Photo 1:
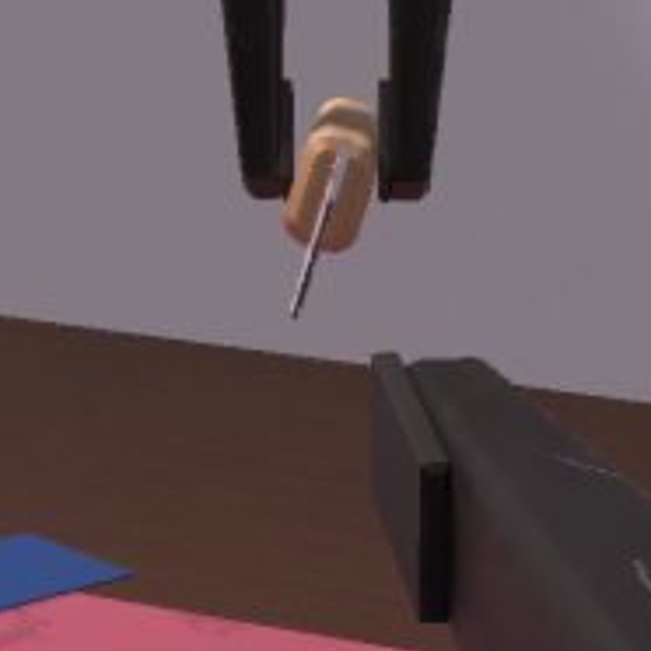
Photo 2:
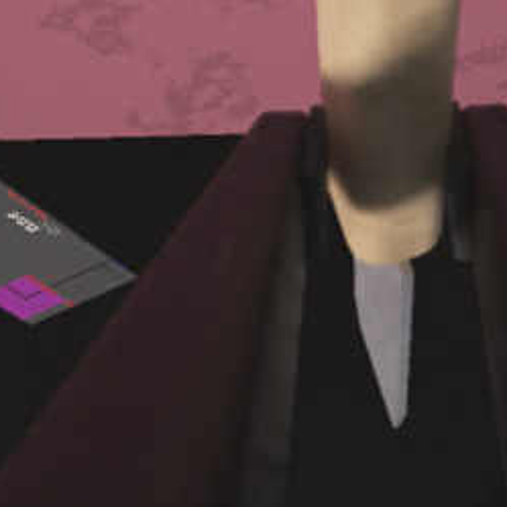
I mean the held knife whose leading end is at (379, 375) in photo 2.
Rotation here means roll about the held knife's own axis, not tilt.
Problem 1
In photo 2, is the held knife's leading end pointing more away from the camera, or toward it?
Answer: away
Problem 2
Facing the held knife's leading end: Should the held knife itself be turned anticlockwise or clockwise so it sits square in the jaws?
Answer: anticlockwise
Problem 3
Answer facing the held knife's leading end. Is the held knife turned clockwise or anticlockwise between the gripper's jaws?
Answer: clockwise
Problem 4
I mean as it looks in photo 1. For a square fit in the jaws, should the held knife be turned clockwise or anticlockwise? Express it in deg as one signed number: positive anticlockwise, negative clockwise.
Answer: 17.6
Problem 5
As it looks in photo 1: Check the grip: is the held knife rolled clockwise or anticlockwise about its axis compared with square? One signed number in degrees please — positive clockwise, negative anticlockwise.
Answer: 17.6
